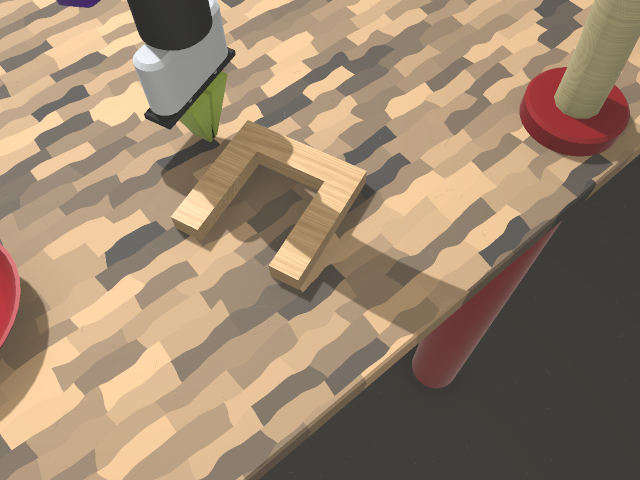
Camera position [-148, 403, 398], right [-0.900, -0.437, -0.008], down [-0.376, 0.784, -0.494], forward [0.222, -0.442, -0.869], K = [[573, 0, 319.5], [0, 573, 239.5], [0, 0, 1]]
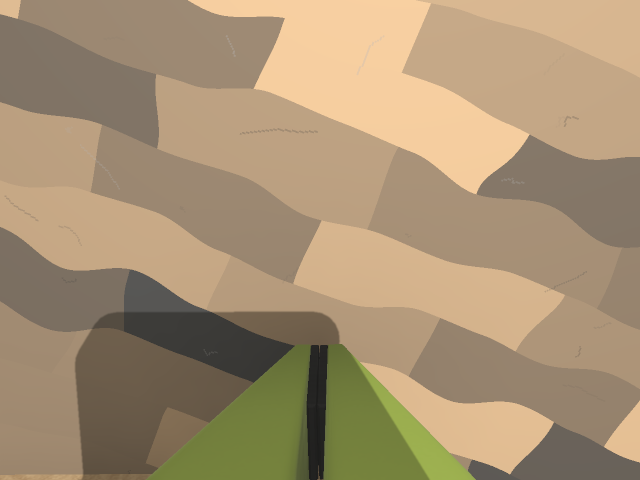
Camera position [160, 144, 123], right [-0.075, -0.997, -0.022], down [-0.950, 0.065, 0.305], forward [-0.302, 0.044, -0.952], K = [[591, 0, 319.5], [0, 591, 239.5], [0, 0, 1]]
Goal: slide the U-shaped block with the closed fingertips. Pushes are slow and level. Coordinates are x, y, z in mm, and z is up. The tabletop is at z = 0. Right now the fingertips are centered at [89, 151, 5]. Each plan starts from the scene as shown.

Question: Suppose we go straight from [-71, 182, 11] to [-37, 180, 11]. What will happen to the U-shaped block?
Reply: It slides along with almost no turn.

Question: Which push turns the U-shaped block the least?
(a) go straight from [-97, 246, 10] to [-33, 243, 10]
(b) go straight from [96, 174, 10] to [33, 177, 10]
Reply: (b)

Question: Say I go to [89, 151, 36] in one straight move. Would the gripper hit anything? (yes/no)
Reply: no
